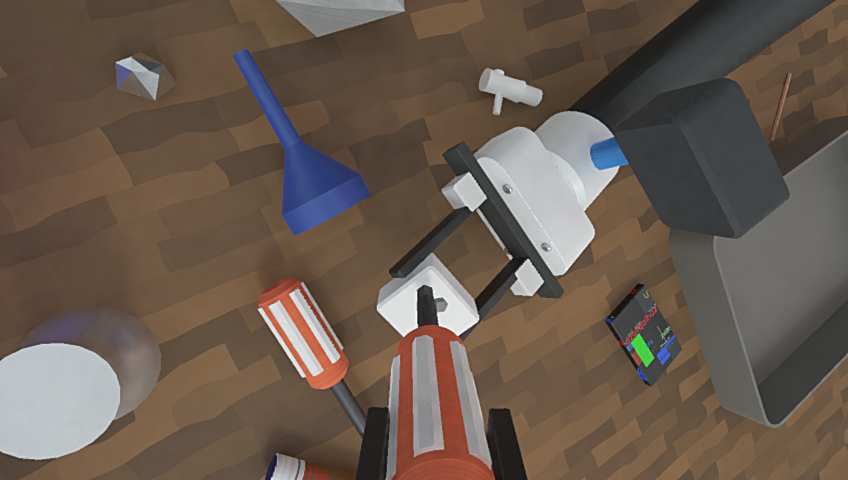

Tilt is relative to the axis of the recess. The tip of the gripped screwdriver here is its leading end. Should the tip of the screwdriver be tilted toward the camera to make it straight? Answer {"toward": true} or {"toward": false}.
{"toward": true}
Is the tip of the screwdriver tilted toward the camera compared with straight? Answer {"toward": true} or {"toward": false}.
{"toward": false}
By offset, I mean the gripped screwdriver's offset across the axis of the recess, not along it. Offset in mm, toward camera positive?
8.1 mm
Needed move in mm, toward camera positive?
-8.1 mm
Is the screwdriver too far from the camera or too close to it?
Too close to the camera, by 8.1 mm.
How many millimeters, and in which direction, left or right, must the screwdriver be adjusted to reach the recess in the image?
5.2 mm, right
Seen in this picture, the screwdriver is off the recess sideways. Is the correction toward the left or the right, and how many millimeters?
Toward the right, 5.2 mm
